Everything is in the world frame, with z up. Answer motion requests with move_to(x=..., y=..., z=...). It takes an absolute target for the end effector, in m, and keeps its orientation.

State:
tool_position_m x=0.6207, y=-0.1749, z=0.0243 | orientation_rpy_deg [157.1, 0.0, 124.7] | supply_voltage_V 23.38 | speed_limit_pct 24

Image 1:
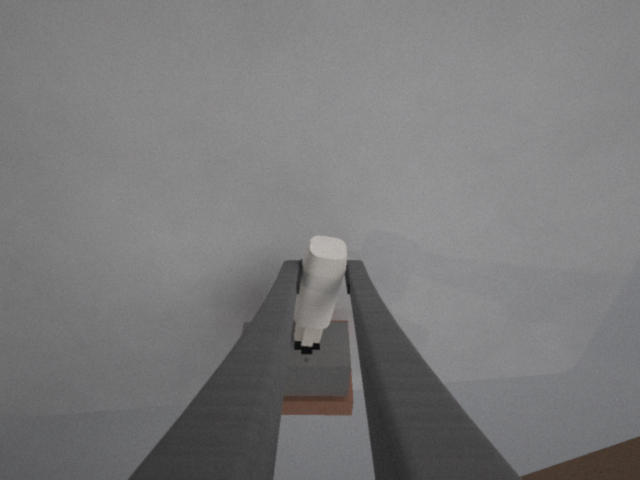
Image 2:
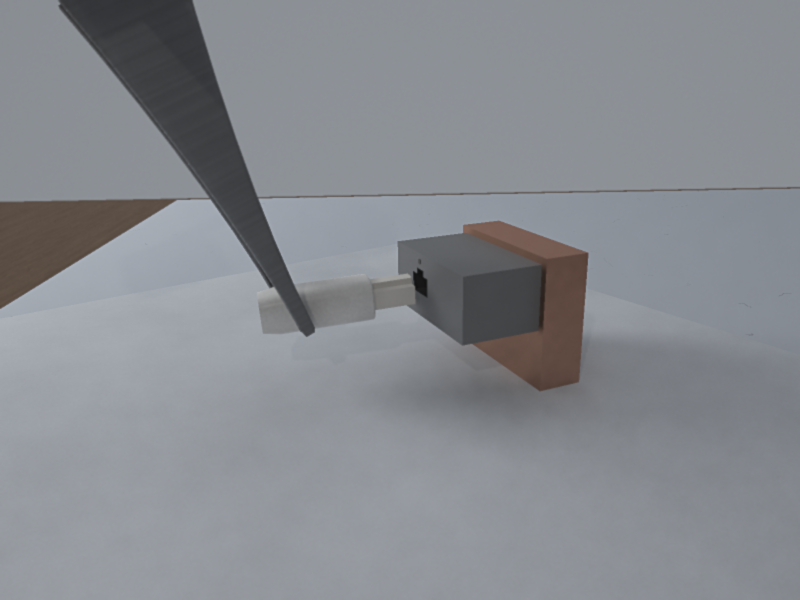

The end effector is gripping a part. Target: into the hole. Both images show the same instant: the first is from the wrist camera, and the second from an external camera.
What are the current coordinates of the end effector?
x=0.6207, y=-0.1749, z=0.0243
